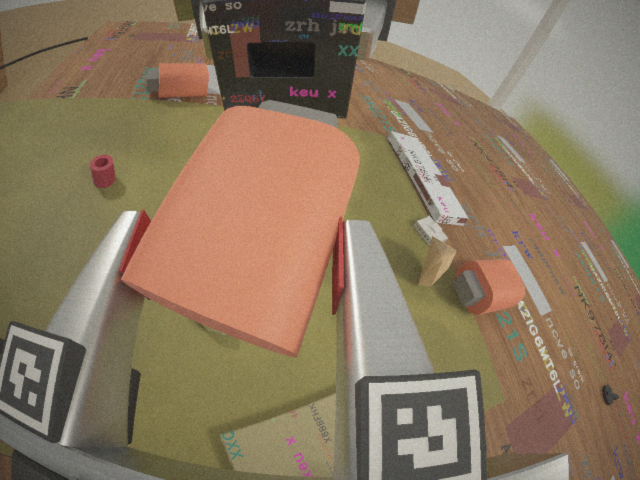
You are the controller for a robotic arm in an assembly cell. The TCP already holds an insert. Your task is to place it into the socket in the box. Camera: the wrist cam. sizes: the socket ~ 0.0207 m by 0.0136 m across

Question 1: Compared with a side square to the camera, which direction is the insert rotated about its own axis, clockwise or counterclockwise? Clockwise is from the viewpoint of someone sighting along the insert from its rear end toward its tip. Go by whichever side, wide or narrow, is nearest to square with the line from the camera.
Counterclockwise
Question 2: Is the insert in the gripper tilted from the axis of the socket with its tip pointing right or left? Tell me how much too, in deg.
18° right
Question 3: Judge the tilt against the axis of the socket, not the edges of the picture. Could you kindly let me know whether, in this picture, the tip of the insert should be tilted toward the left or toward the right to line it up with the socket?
The tip should be tilted toward the left.
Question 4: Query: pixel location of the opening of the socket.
(281, 60)
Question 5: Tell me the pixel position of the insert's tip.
(301, 122)
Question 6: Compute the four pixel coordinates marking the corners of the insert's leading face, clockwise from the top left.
(268, 99), (336, 114), (332, 145), (271, 130)
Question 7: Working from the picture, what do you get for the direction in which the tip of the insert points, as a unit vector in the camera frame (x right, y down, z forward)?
[0.30, -0.85, 0.43]
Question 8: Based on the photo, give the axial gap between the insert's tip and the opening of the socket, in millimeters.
29.2
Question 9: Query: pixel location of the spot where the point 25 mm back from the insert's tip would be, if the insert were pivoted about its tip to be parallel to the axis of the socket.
(297, 206)
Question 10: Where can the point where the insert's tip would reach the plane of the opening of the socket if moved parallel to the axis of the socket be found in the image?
(304, 61)
